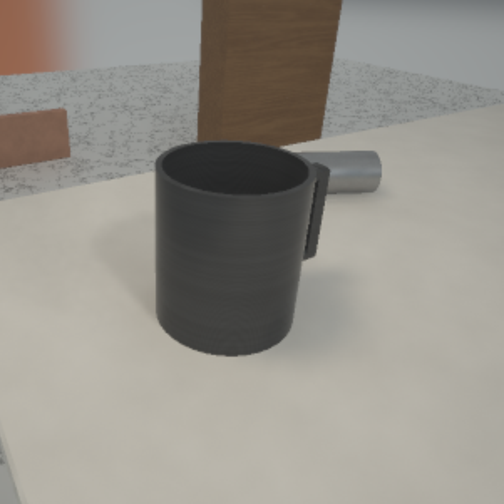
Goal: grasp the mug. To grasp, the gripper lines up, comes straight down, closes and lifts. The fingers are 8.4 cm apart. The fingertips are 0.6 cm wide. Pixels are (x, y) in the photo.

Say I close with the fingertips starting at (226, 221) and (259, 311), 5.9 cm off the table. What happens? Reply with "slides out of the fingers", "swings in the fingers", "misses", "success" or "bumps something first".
success
